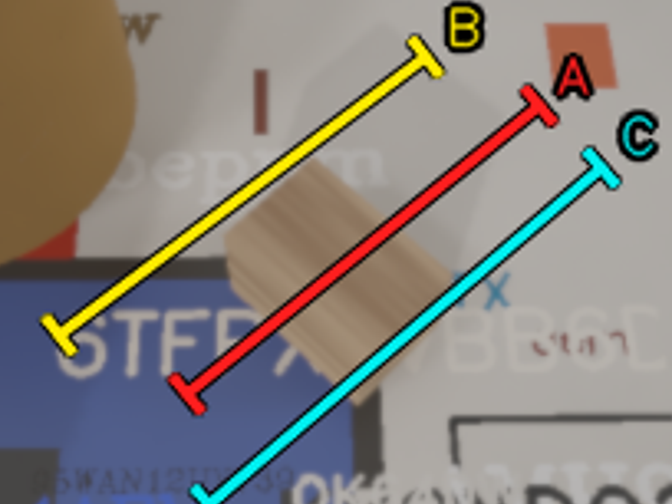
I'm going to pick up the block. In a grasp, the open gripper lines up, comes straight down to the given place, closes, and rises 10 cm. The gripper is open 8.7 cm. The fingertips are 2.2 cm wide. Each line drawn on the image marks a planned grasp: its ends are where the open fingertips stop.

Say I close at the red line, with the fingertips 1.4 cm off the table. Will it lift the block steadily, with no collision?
Yes.
